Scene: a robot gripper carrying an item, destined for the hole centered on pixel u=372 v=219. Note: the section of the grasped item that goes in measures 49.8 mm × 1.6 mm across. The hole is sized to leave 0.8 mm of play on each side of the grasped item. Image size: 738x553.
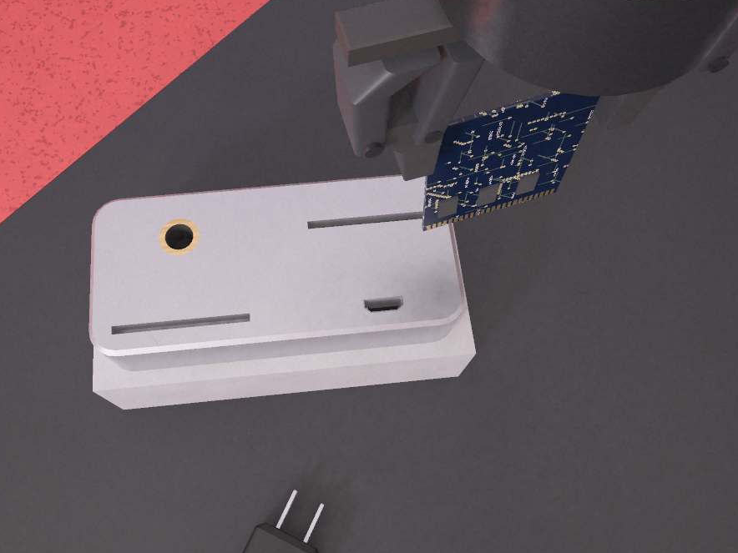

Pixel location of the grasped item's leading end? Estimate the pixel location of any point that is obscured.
(488, 210)
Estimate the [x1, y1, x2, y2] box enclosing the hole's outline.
[307, 210, 437, 228]
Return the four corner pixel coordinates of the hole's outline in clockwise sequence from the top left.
(307, 221), (435, 210), (437, 217), (307, 228)
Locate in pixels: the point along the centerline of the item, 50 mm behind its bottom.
(509, 134)
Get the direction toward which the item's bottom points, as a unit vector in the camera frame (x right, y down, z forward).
[0.08, 0.34, 0.94]
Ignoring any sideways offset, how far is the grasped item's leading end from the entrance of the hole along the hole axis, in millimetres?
23.8 mm
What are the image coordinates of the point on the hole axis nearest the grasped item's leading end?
(375, 190)
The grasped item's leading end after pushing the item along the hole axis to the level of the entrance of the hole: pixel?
(475, 237)
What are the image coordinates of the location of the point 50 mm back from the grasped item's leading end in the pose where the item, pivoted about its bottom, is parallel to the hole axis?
(525, 132)
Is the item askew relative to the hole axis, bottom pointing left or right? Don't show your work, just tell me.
Right
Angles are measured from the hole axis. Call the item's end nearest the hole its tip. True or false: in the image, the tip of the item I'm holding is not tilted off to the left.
True
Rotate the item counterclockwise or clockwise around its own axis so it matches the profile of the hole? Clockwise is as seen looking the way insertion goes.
Clockwise
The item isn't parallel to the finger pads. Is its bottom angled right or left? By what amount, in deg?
Right, 4.7 degrees
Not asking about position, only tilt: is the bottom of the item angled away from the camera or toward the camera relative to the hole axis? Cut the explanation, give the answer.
Away
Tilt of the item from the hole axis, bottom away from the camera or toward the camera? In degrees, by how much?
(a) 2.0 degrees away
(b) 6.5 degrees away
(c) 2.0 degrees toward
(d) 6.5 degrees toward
a
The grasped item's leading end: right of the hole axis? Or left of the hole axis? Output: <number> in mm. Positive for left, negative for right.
-40.9
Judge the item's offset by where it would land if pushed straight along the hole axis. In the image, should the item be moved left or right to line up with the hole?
Left
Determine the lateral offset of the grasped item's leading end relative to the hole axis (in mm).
41.2 mm
